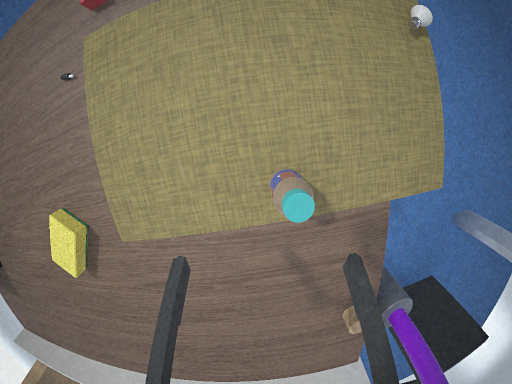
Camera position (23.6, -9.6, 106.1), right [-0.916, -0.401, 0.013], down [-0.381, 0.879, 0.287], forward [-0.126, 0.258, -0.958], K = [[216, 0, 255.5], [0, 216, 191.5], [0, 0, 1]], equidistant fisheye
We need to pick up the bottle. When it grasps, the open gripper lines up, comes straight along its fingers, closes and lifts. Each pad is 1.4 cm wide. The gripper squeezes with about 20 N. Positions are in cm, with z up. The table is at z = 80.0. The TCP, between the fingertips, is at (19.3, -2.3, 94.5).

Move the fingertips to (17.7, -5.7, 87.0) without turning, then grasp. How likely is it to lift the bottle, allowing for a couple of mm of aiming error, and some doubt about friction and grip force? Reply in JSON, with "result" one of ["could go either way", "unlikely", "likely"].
{"result": "likely"}

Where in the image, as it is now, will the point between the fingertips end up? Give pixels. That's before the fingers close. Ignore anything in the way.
(294, 194)

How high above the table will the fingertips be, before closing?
7.0 cm

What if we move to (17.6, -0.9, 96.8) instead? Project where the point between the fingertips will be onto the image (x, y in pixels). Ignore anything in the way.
(286, 310)

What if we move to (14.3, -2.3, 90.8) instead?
(317, 256)
